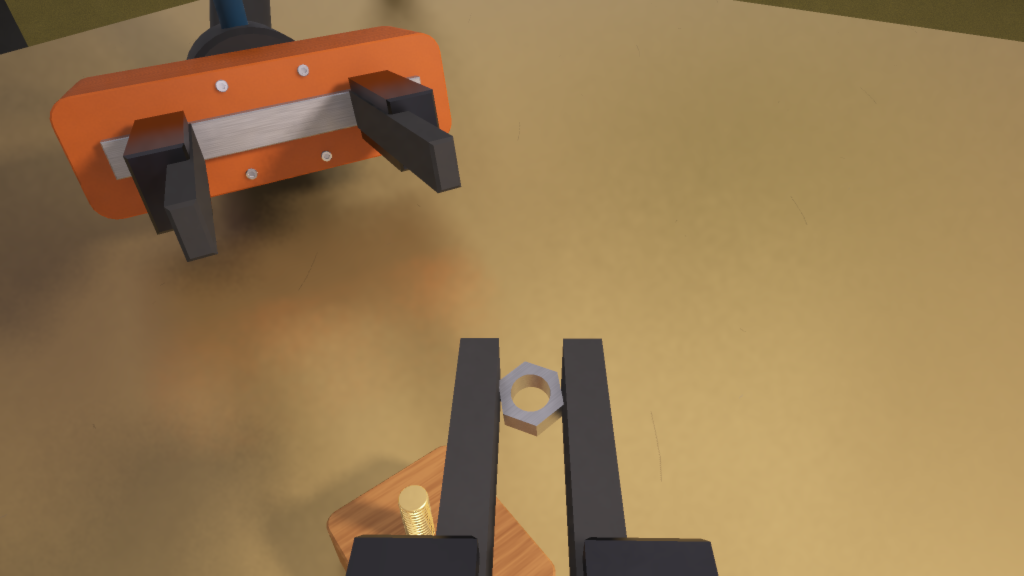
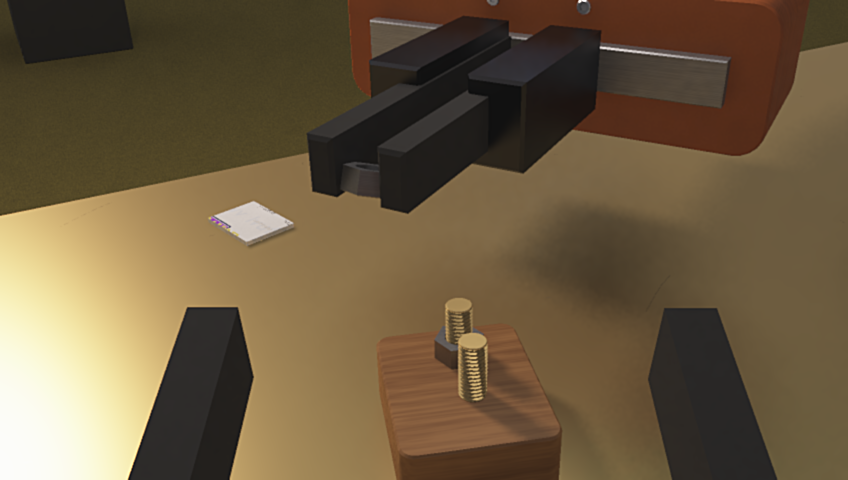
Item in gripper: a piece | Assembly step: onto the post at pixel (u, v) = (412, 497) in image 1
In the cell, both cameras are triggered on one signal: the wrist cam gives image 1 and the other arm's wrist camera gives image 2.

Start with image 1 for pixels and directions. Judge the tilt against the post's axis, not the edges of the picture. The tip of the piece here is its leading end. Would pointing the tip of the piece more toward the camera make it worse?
No
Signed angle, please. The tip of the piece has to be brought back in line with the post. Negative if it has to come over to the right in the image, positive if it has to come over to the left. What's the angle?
4°
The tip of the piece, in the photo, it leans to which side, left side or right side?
right
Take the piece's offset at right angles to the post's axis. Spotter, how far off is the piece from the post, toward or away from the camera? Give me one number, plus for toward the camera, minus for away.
+5.0 mm
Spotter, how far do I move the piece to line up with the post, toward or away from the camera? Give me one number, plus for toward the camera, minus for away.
-5.0 mm
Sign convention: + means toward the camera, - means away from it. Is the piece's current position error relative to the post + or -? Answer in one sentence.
The error is +.
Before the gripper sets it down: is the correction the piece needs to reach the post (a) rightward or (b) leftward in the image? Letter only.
b
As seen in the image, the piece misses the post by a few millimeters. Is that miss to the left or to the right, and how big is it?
To the right, 30.3 mm
